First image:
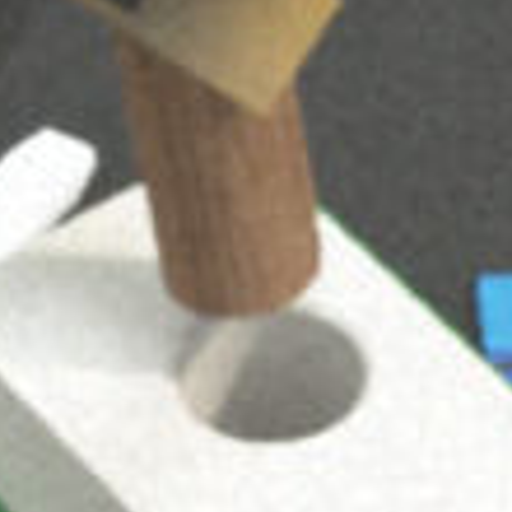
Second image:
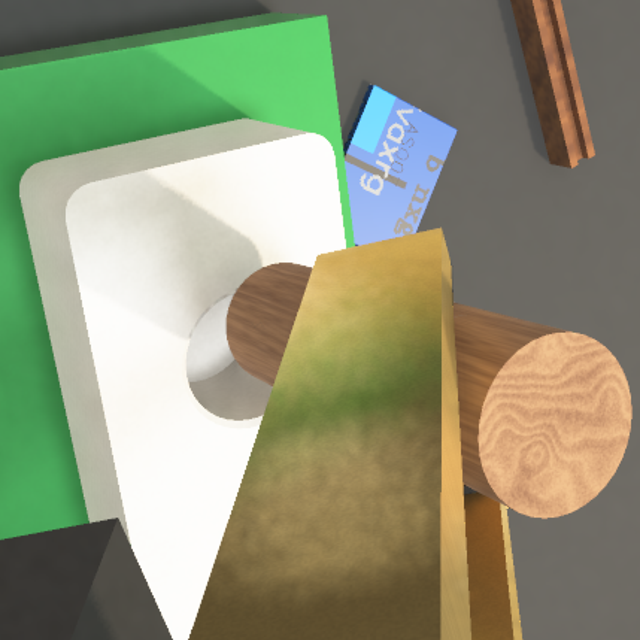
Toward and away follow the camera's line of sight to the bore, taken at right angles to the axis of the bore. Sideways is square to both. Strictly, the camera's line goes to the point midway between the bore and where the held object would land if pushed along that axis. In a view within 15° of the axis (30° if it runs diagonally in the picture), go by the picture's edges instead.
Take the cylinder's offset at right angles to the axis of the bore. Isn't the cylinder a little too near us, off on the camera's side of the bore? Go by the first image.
No

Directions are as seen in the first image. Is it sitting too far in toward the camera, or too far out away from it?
Too far out away from it

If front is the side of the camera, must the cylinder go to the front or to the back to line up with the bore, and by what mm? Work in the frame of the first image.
To the front, 7.5 mm.

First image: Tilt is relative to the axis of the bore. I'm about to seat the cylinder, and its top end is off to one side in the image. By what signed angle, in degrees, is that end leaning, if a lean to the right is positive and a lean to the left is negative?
-7°

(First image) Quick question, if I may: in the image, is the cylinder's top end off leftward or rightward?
It is off 7° leftward.

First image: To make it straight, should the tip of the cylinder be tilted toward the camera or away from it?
The tip should be tilted 4° away from the camera.

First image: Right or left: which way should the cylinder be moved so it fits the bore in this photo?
right
